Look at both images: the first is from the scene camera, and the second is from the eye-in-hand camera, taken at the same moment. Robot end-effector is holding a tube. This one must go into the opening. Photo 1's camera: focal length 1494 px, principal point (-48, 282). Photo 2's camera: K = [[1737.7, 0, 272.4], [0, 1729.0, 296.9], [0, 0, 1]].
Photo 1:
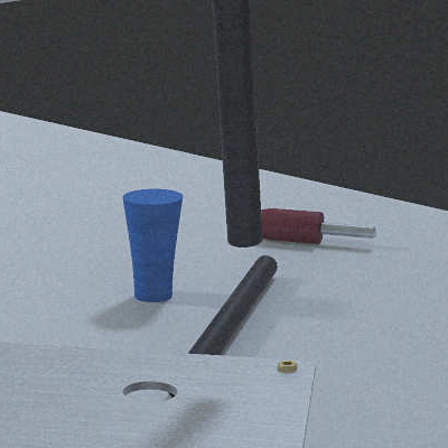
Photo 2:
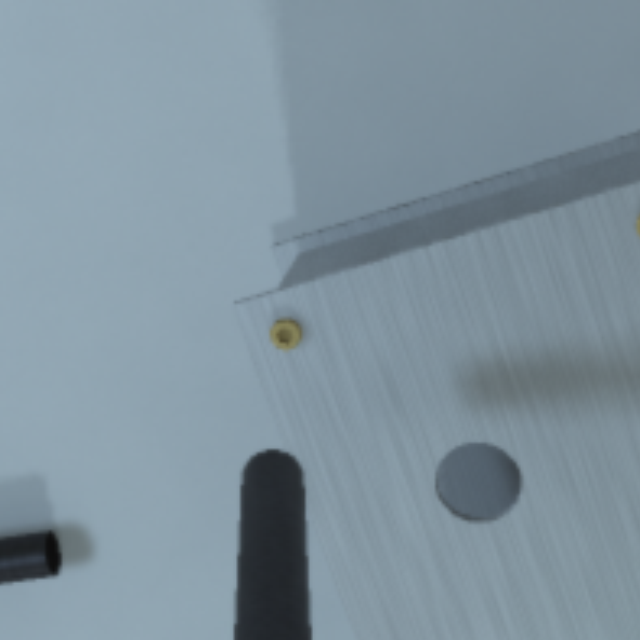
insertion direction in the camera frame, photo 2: [0.16, -0.27, 0.95]

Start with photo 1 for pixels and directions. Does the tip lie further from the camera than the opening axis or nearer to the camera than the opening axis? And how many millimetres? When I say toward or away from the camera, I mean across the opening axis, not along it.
further, 15 mm

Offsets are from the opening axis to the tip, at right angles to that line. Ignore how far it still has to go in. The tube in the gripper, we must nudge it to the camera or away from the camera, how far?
To the camera, 15 mm.
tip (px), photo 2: (272, 478)
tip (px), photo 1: (245, 239)
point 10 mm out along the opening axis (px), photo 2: (474, 513)
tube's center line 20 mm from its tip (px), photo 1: (239, 149)

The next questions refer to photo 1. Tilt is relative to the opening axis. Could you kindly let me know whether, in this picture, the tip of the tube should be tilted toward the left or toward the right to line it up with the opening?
The tip should be tilted toward the left.

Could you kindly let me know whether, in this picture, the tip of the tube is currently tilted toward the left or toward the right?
The tip is tilted toward the right.

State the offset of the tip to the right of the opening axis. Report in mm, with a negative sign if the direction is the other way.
19

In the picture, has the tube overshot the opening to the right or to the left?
It has overshot to the right.
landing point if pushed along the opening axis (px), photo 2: (308, 398)
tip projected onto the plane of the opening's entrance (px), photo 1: (243, 365)

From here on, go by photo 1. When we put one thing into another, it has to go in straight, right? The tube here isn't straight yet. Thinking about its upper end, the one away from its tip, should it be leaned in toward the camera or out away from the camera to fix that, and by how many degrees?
Out away from the camera, 9 degrees.

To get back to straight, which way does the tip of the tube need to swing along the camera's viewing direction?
Toward the camera
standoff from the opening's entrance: 28 mm
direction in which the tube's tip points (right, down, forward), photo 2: [0.00, -0.27, 0.96]
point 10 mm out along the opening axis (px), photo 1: (149, 345)
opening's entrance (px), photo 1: (150, 391)
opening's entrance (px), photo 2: (478, 482)
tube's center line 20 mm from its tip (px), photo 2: (272, 551)

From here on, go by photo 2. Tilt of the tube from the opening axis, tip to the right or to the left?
left

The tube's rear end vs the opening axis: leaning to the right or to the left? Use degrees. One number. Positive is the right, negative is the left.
9
